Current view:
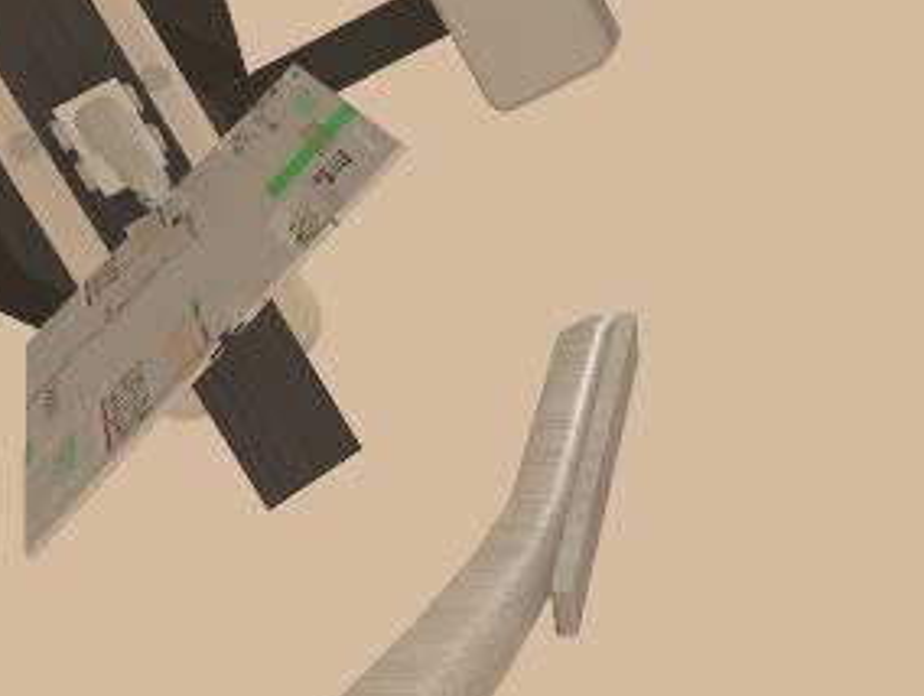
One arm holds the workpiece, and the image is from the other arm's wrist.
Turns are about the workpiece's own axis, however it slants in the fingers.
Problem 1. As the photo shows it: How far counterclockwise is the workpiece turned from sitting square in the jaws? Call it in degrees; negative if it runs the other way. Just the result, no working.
19
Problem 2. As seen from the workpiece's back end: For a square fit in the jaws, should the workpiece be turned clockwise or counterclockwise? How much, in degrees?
Counterclockwise, 19 degrees
